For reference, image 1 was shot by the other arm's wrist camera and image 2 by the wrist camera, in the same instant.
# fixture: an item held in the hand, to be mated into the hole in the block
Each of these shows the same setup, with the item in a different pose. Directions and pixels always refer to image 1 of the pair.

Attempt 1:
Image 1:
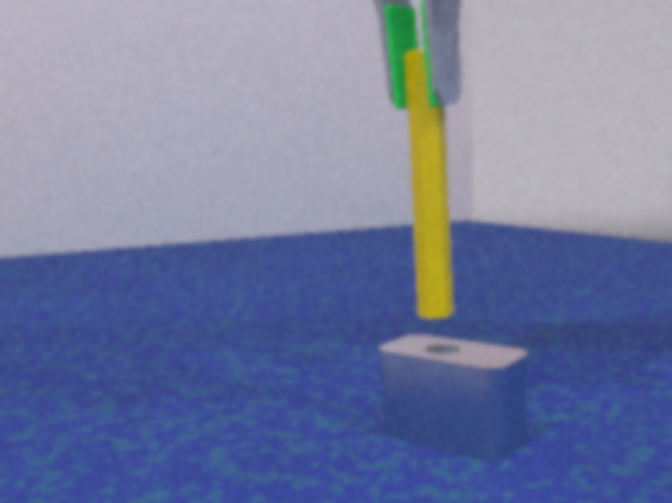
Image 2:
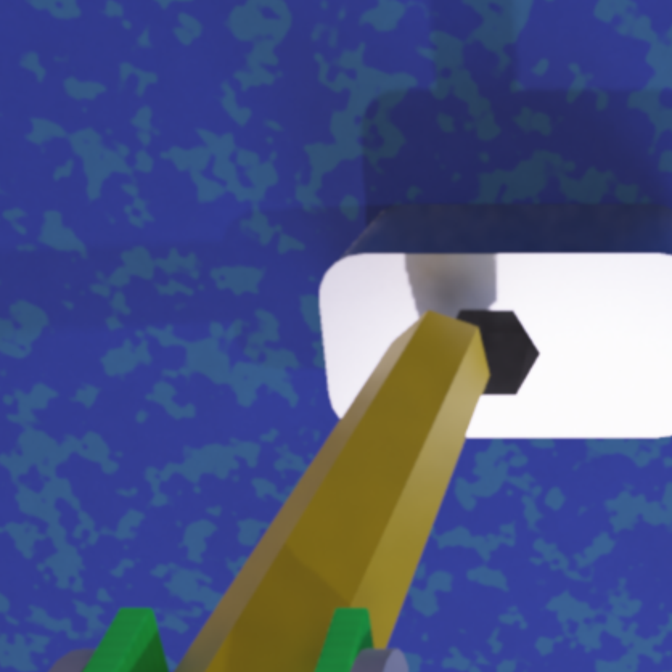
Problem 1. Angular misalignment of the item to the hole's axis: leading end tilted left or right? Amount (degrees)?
Right, 1°
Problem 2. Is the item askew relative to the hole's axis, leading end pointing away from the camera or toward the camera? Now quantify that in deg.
Toward, 1°
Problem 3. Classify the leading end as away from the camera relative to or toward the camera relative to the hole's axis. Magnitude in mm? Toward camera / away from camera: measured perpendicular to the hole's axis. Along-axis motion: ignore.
Away, 5.7 mm

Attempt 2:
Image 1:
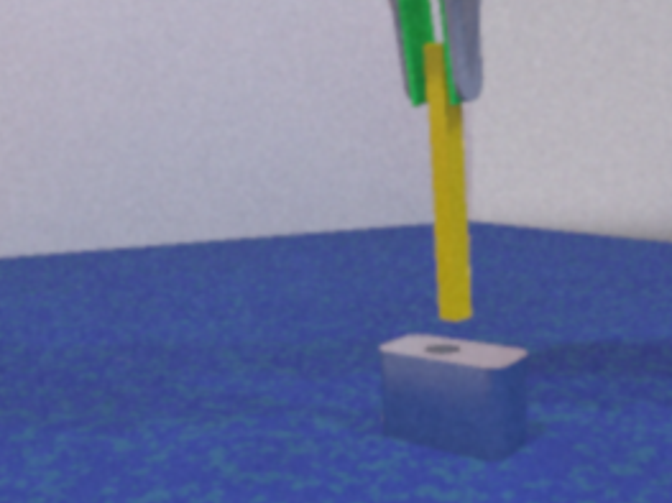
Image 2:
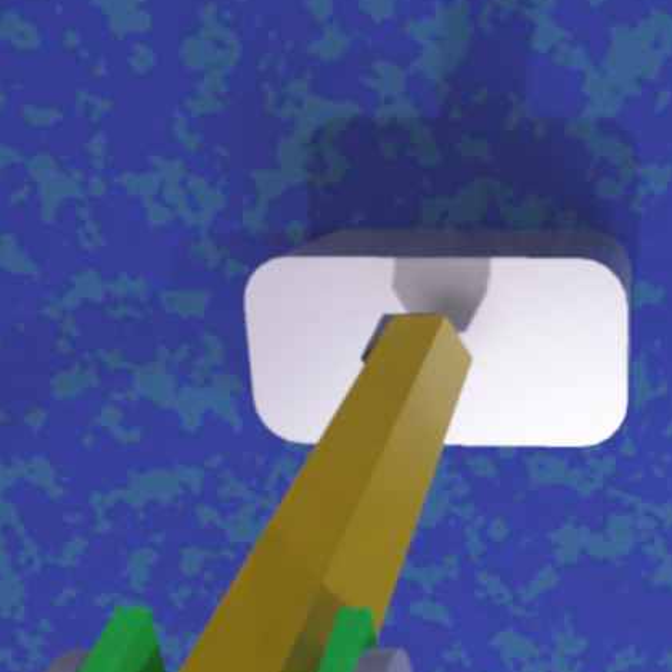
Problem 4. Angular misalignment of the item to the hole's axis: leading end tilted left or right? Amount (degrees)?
Right, 2°
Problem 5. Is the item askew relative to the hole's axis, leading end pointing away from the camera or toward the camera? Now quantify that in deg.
Away, 6°
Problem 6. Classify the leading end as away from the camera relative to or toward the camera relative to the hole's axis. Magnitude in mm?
Away, 0.4 mm

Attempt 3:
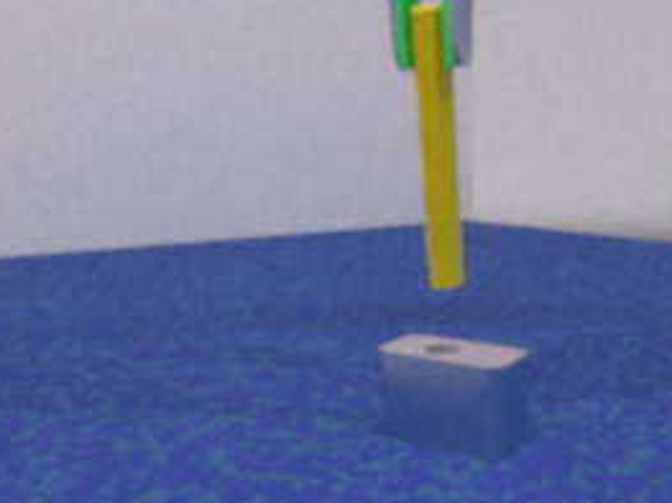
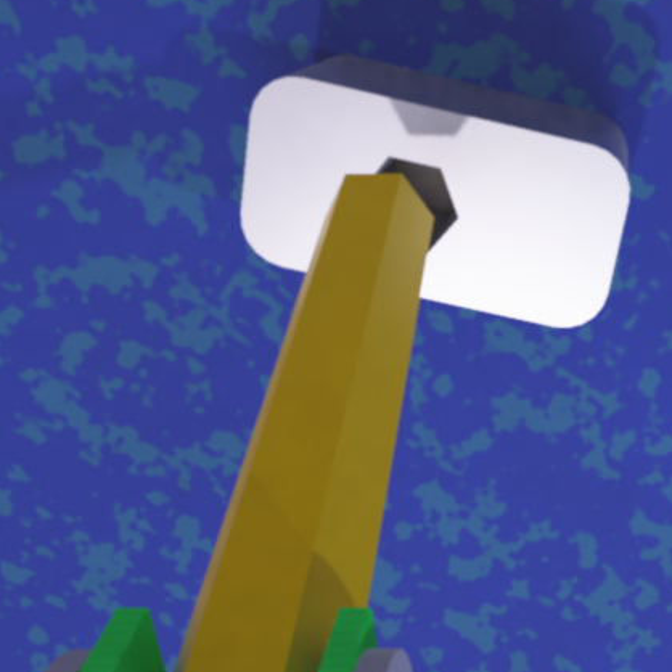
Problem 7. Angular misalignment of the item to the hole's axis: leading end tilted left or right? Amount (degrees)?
Right, 2°
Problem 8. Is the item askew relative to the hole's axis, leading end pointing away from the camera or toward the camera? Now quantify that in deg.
Away, 14°
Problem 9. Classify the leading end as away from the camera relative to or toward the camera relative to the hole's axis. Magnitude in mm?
Away, 3.6 mm

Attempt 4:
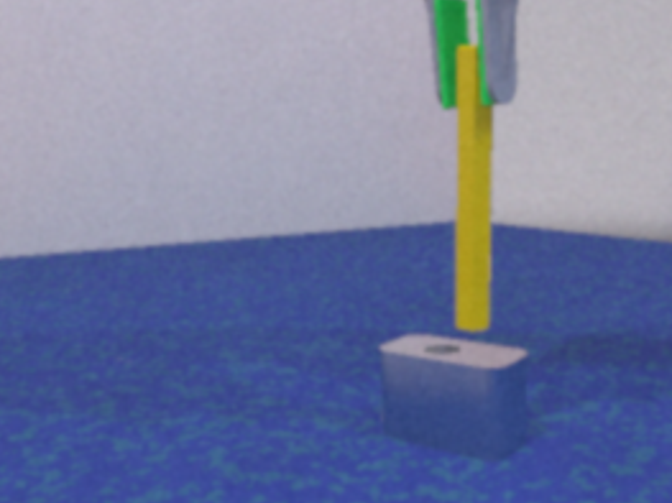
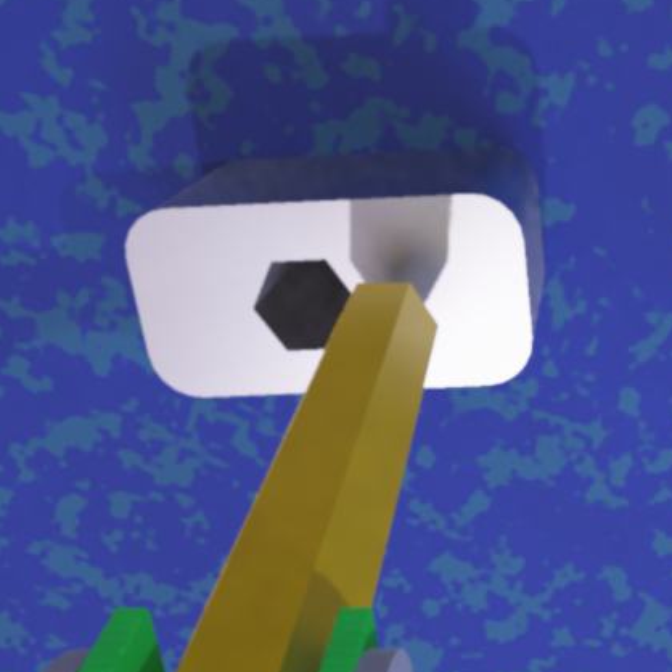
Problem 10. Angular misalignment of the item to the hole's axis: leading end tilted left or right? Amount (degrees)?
Left, 1°
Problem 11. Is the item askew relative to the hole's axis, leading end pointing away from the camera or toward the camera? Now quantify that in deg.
Away, 3°
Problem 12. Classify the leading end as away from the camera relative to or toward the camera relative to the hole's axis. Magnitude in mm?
Toward, 6.9 mm

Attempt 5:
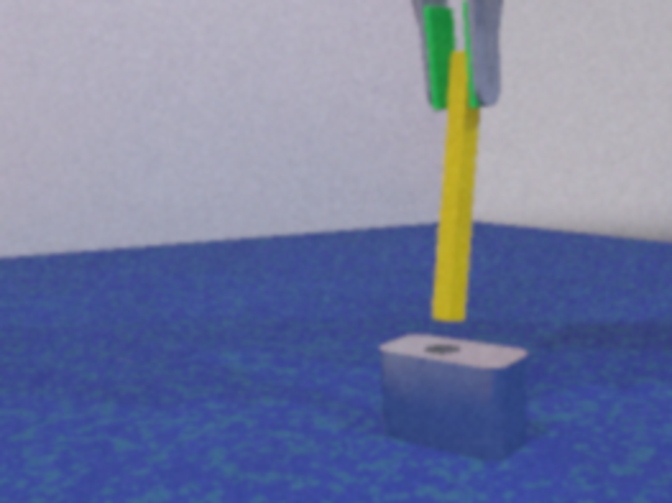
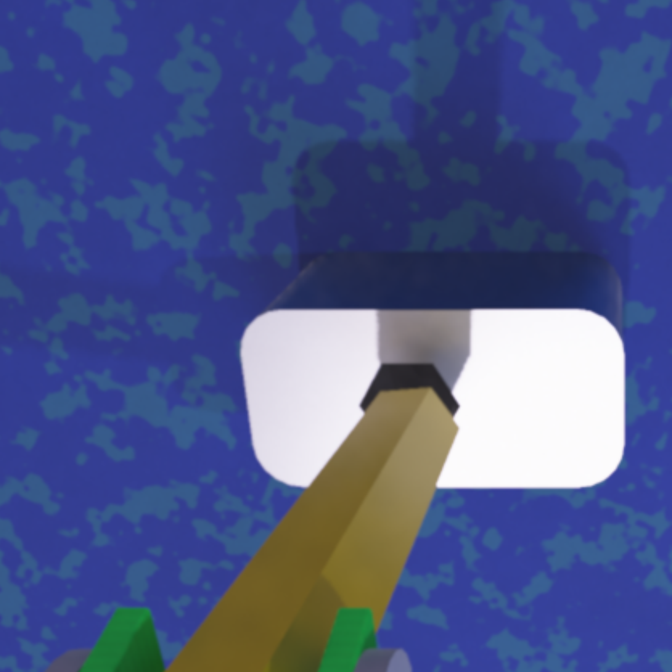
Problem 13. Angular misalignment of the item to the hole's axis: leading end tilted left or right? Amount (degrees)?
Left, 5°
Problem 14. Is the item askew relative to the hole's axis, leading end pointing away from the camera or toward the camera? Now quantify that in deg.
Toward, 6°
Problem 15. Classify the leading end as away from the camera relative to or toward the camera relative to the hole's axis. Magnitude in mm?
Toward, 0.5 mm

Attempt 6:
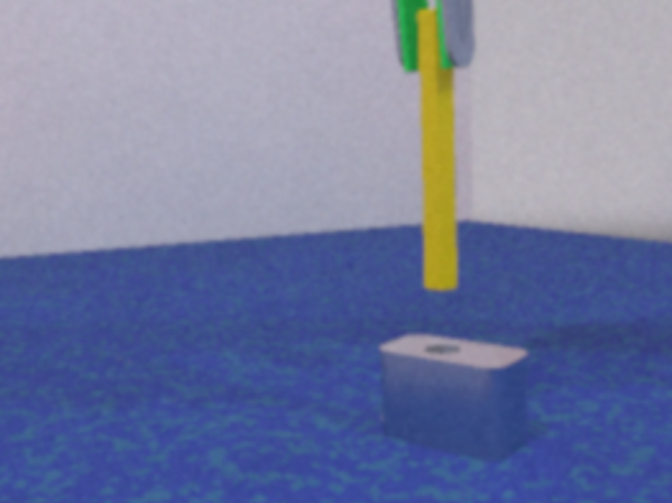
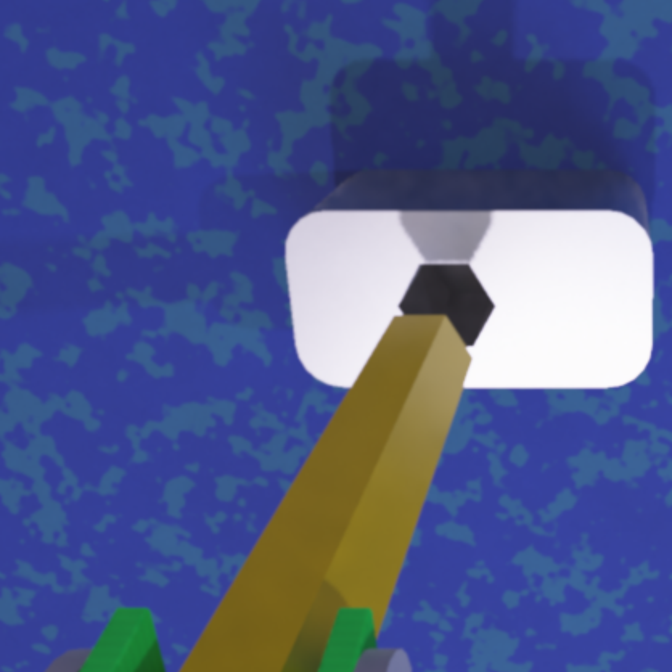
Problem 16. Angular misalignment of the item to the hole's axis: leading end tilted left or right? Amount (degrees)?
0°
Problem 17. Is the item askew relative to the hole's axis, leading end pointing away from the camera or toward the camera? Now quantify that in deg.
0°
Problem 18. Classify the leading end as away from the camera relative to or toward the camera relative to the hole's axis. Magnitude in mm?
0.0 mm
